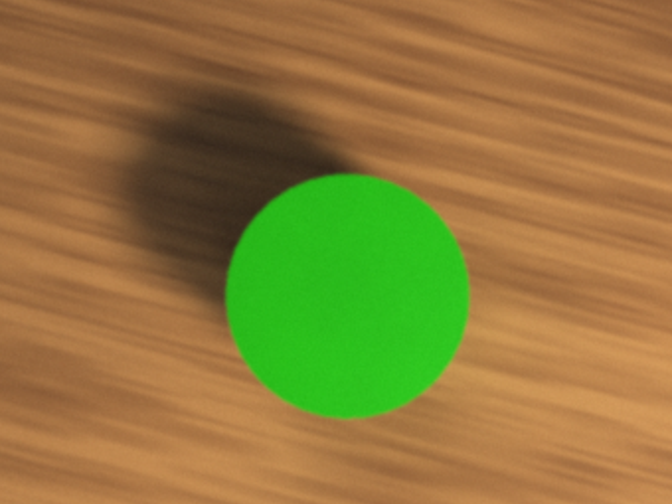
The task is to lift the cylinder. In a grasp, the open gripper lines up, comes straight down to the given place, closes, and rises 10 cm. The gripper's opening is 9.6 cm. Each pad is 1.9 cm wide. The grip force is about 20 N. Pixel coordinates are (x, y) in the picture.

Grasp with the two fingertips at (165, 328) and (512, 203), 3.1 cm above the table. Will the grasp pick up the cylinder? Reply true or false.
true
